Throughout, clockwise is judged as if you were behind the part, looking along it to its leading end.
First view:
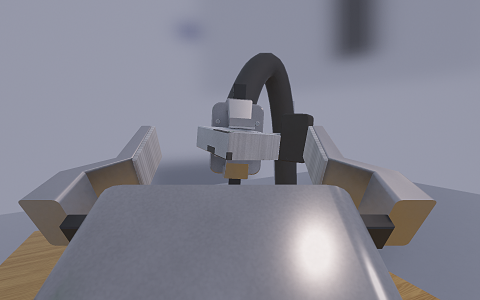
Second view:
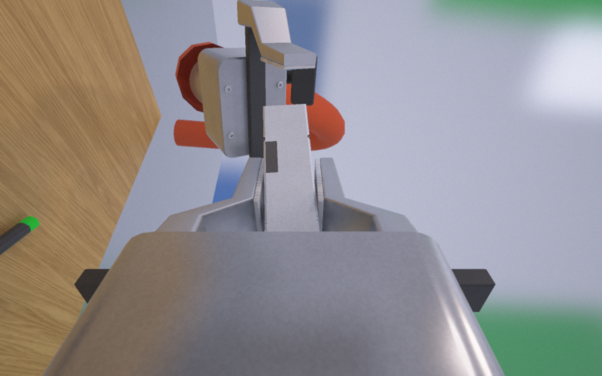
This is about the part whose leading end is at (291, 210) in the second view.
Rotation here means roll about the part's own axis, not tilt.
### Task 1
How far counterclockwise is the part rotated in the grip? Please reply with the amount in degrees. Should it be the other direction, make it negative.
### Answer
+4

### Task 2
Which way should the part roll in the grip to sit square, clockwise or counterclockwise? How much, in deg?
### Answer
clockwise, 4°

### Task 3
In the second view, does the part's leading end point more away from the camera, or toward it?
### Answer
away

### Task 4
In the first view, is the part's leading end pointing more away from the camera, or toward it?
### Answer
toward
